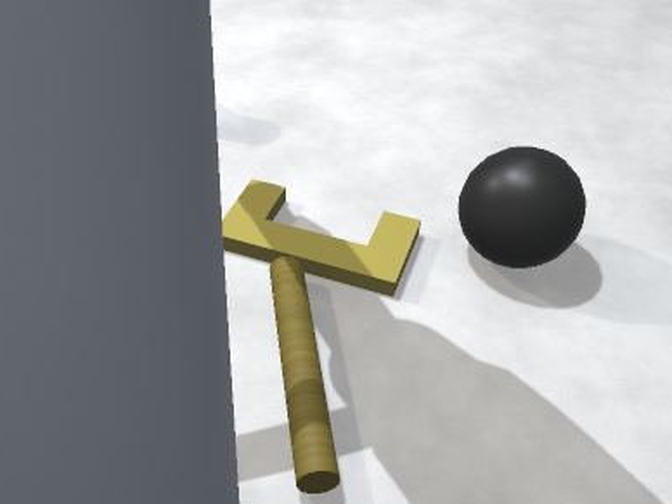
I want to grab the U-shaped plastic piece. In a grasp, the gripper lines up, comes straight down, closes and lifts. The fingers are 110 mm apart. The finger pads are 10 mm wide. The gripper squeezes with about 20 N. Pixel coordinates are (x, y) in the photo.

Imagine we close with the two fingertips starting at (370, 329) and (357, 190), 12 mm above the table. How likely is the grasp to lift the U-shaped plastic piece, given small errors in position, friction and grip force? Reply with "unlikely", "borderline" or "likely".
borderline
